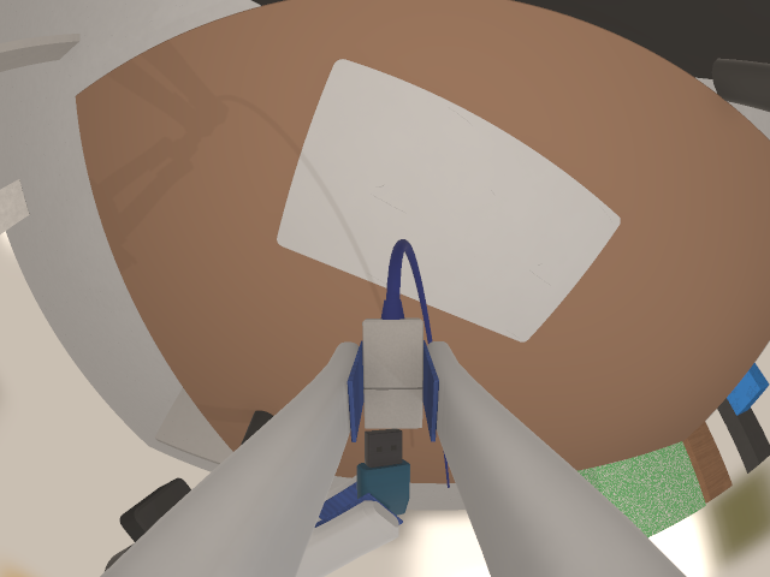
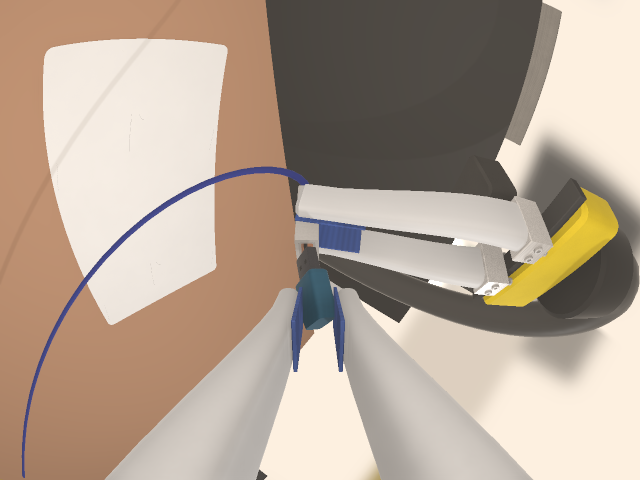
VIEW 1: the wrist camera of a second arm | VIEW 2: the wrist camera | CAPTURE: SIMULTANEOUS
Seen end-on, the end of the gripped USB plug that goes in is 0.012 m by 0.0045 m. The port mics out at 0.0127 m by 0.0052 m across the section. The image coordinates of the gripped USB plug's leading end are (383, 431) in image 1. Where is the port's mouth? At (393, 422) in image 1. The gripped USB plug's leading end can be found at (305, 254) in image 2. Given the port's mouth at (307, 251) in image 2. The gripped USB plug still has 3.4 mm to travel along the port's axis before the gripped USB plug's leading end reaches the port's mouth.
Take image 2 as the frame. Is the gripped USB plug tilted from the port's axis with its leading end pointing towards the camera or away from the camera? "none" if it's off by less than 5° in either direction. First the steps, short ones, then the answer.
If it were straight, the gripped USB plug would be seen about 59° from end-on
It's seen about 59° from end-on
Its back end leans 59 - 59 = 0°
Answer: none

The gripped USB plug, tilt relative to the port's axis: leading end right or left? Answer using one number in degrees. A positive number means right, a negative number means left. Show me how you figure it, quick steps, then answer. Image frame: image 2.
Leading end at (305, 254)
30 mm back along its center line: (319, 319)
If it were straight, that would be at (303, 321)
The difference has a component of 15.2 px right
At about 2.62 px/mm, that's 15.2 / 2.62 = 5.8 mm
Its back end leans asin(5.8 / 30) = 11° that way, so its leading end points left
Answer: -11

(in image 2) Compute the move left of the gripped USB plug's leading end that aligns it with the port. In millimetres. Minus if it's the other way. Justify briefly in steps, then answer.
Leading end at (305, 254), port at (307, 251)
Gap along the axis ≈ 3.4 mm
Pushed straight in, it lands at (305, 247)
Its miss has a component of 1.6 px left
Scale that way ≈ 2.23 px/mm
Offset = 1.6 / 2.23 = 0.7 mm
Answer: -0.7

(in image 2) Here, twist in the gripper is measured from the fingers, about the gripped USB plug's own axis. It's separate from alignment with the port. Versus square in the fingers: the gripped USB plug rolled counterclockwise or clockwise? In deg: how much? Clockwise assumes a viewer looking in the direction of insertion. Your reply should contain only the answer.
Clockwise, 26°

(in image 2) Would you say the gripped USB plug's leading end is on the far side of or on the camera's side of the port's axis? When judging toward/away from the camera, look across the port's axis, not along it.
Camera's side

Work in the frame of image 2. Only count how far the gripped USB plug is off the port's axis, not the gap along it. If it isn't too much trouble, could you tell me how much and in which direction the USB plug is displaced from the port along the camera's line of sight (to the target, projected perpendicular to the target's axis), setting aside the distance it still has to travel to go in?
3.2 mm toward the camera

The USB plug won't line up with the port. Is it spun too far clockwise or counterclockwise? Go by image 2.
It's spun 26° too far clockwise.

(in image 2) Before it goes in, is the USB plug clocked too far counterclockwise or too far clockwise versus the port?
clockwise
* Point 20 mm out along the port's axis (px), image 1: (393, 472)
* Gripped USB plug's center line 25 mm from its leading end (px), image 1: (383, 497)
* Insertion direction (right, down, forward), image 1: [-0.01, -1.00, 0.05]
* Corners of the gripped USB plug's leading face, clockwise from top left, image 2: (306, 245), (315, 246), (305, 261), (295, 260)
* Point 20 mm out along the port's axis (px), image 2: (306, 292)
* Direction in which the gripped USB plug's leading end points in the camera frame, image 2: [-0.20, -0.81, 0.56]
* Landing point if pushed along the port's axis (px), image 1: (383, 421)
